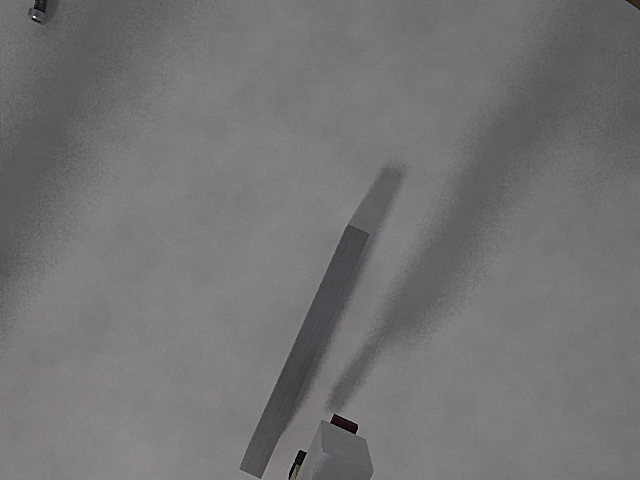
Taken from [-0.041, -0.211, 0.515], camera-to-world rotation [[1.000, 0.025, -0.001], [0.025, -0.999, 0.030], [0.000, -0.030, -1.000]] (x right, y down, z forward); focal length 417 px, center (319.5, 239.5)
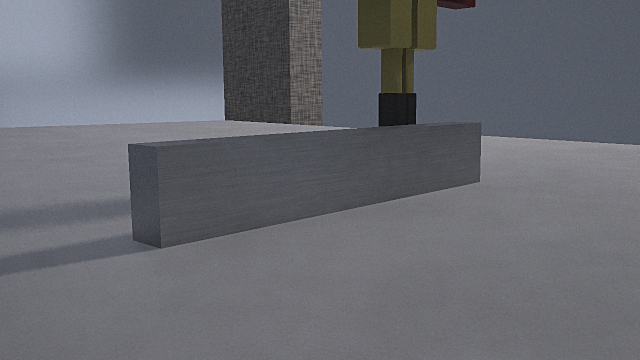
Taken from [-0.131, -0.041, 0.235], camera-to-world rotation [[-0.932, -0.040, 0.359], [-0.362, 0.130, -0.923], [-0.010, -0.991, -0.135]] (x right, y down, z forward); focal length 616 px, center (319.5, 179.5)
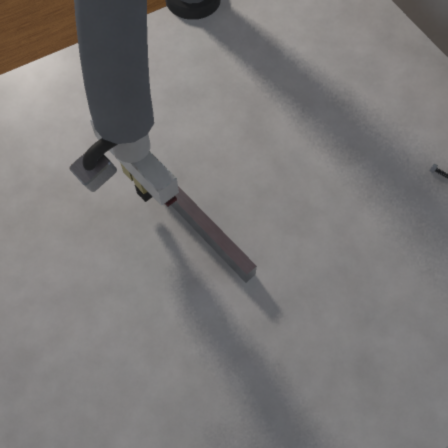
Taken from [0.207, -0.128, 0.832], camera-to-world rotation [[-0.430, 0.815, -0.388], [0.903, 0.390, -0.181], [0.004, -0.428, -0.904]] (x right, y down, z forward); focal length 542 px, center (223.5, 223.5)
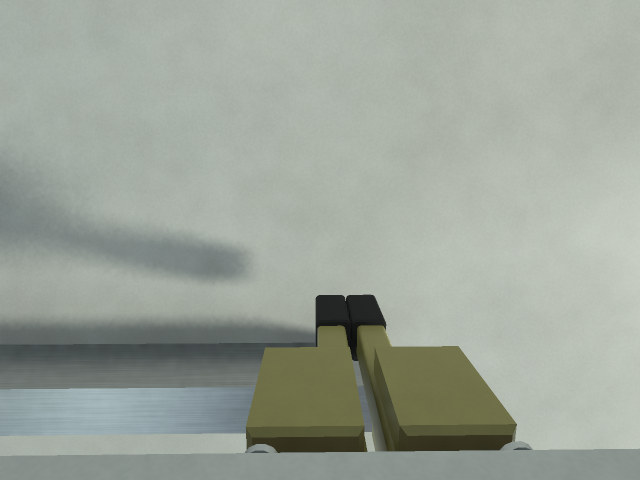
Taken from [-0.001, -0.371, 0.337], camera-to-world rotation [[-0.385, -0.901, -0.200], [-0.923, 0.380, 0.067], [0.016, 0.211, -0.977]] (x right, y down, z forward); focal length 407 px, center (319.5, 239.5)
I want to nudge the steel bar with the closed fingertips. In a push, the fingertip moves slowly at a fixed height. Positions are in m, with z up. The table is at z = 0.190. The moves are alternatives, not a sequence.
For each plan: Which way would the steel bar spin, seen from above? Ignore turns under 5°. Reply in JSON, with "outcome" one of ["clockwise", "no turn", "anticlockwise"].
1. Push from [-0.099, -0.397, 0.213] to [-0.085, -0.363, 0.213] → {"outcome": "no turn"}
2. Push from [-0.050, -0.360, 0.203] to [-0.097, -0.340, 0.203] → {"outcome": "clockwise"}
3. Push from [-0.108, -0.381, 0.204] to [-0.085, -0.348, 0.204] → {"outcome": "no turn"}
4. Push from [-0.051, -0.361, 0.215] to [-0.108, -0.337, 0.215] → {"outcome": "clockwise"}
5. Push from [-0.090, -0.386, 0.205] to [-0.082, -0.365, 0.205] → {"outcome": "no turn"}
